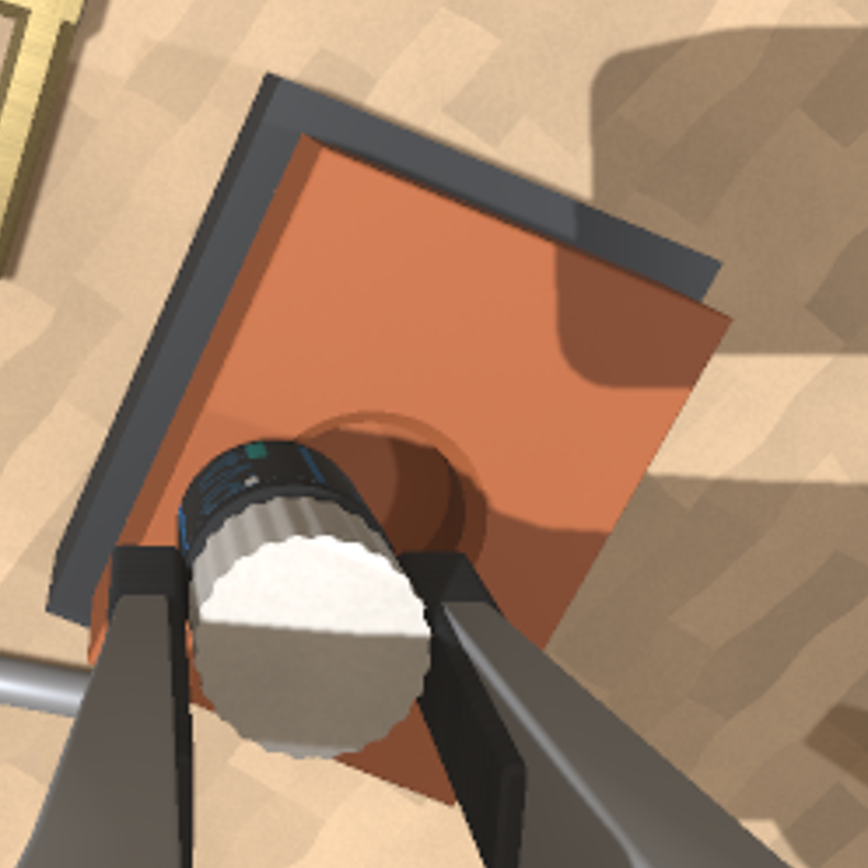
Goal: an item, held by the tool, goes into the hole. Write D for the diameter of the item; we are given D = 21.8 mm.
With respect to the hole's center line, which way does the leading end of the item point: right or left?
Left
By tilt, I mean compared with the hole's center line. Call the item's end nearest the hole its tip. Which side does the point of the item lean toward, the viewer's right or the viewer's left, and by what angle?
The viewer's left, 3°
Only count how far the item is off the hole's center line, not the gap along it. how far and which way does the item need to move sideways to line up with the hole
11 mm right
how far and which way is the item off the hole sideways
11 mm left
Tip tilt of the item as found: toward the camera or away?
As found, the tip is tilted 6° away from the camera.
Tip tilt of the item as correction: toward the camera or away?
As correction, the tip should be tilted 6° toward the camera.
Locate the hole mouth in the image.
(367, 522)
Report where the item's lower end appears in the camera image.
(268, 526)
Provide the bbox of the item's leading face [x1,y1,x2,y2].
[192, 452, 345, 598]
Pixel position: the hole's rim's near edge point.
(338, 433)
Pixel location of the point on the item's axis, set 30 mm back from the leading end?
(303, 625)
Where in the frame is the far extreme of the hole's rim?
(396, 609)
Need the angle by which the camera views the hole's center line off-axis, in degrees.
25 degrees
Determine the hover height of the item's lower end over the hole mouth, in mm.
1 mm
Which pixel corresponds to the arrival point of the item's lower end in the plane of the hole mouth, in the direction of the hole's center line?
(267, 522)
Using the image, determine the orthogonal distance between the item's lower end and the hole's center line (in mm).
12 mm
